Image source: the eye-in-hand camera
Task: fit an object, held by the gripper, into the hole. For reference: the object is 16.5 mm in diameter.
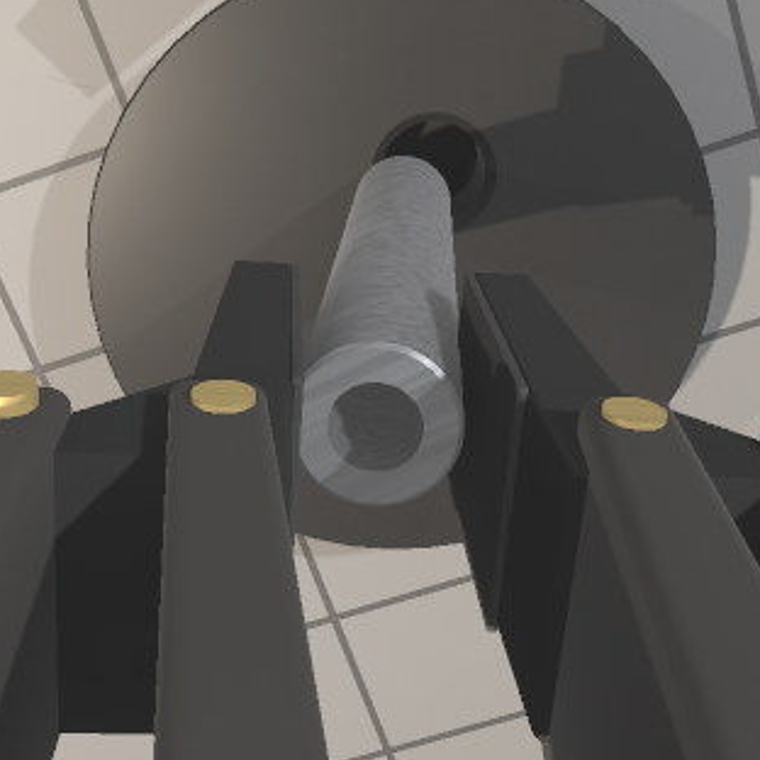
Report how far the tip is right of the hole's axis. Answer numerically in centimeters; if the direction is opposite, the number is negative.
-0.5

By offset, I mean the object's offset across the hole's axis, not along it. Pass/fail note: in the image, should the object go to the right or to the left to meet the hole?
To the right

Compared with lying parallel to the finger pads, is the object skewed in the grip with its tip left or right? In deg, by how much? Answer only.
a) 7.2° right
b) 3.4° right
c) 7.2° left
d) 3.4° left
a

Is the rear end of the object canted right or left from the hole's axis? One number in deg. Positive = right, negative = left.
-4.0

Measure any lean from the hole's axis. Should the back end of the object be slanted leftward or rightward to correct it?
It should be slanted rightward.

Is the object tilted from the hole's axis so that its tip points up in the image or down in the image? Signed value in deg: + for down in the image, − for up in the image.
1.7

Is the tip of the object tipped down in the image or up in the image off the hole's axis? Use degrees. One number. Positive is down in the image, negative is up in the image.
1.7

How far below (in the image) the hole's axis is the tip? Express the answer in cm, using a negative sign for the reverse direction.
0.4

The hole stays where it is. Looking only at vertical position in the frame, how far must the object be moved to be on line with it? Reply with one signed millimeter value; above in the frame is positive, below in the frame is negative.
+4 mm

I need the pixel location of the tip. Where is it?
x=402, y=202

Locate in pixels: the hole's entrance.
x=433, y=174

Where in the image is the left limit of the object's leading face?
x=355, y=202

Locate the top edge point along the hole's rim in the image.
x=435, y=122

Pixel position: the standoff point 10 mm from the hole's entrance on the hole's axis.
x=438, y=188

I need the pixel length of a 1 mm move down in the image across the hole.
5.6

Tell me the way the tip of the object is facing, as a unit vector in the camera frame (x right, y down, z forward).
[0.08, -0.28, 0.96]

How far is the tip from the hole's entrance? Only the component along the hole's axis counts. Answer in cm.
Hard to tell from nearly end-on: about 0 to 1.3 cm. A side view would settle it.

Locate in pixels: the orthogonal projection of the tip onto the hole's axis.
x=434, y=178

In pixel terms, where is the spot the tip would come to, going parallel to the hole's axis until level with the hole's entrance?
x=402, y=199
